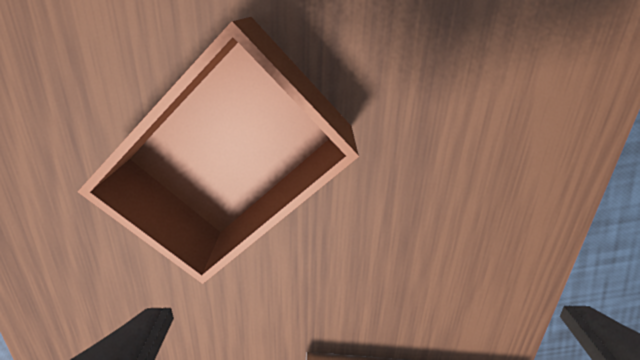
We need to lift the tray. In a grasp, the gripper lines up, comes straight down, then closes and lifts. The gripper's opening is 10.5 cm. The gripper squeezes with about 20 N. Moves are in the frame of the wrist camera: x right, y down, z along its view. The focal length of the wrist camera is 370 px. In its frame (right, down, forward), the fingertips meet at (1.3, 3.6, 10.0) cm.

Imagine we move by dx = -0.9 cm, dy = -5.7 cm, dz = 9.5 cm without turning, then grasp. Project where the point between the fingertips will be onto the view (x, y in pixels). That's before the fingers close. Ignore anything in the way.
(325, 138)

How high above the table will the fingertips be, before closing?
1.6 cm

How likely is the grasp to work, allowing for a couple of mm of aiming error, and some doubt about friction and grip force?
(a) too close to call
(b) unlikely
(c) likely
c

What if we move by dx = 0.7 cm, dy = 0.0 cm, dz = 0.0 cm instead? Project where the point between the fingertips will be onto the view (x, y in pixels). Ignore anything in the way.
(391, 311)

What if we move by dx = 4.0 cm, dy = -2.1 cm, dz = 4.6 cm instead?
(452, 217)
